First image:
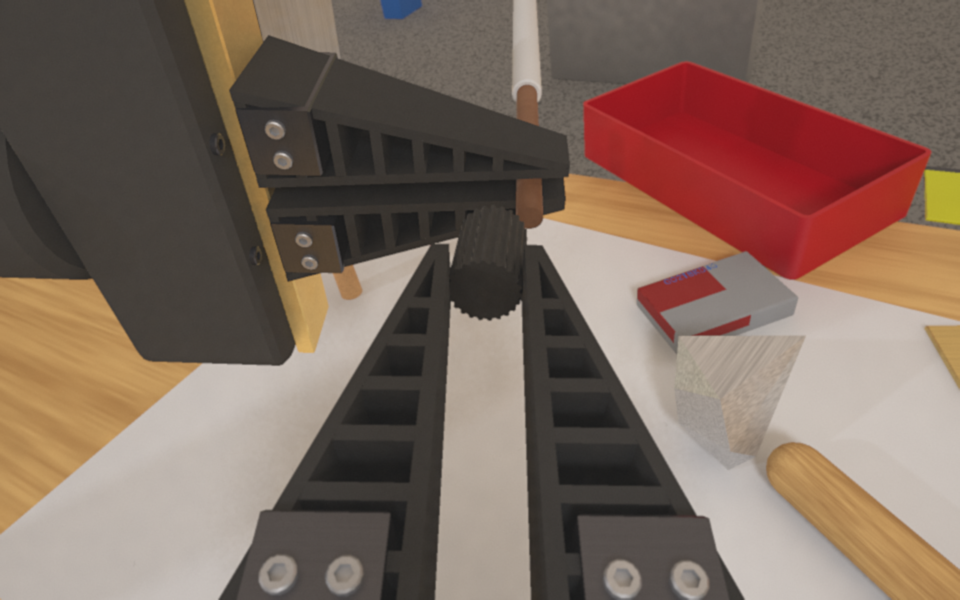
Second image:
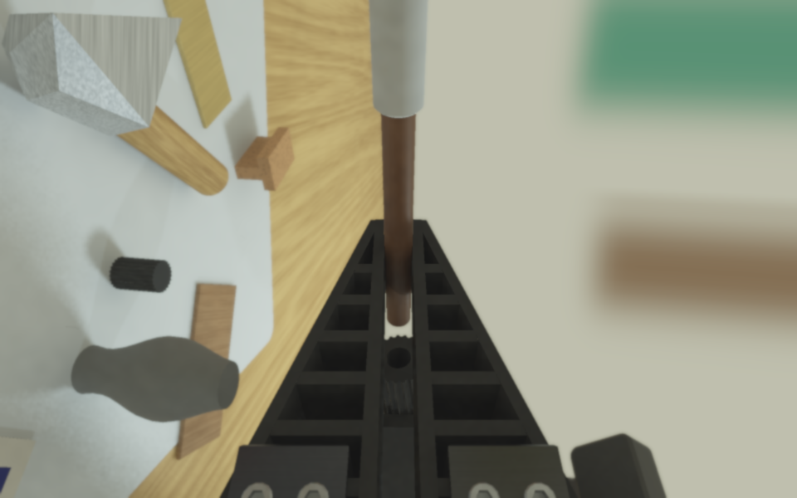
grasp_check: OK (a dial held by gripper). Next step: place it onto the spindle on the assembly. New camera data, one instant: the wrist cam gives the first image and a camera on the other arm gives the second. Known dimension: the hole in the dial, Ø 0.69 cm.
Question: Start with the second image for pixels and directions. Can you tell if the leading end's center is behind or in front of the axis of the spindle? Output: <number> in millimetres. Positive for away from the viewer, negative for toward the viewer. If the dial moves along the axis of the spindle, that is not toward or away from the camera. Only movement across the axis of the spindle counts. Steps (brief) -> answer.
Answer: The second image: leading end at [398, 357], spindle at [398, 317]
The first image: leading end at [493, 234], spindle at [529, 218]
Let g be the gap along the axis, d the offset away from the second image's camera, and s the offset to the right in the second image
s ≈ 0.0 mm
In the second image it looks 11.0 mm out along the axis: 0.6 g - 0.8 d = 11.0
In the first image it looks -8.6 mm across the axis (right is positive): 1.0 d + 0.08 s = -8.6
Solving: g = 6.9 mm, d = -8.6 mm
So: -8.6

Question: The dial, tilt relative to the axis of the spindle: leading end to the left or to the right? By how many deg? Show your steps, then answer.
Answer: Leading end at [398, 357]
20 mm back along its center line: [405, 397]
If it were straight, that would be at [398, 393]
The difference has a component of 6.9 px to the right
At about 3.32 px/mm, that's 6.9 / 3.32 = 2.1 mm
Its rear end leans asin(2.1 / 20) = 6° that way, so its leading end points to the left
So: 6° left

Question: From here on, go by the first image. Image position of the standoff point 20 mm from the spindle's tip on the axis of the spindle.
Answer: [530, 273]

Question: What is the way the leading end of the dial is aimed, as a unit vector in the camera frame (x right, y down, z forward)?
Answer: [0.11, -0.63, 0.77]

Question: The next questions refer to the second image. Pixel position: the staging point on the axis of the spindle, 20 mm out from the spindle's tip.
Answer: [398, 356]

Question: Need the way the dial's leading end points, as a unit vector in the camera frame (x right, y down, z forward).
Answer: [-0.10, -0.74, -0.66]

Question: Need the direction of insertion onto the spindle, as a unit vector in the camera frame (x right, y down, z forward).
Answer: [0.00, -0.70, -0.71]

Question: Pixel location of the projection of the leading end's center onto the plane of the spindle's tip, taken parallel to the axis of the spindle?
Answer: [398, 343]

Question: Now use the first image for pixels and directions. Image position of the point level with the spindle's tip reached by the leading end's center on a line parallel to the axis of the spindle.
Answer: [494, 217]

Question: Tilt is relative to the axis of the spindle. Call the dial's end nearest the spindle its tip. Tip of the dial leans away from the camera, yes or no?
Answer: Yes

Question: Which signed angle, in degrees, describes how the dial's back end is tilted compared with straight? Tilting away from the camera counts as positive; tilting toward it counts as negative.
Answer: -6°
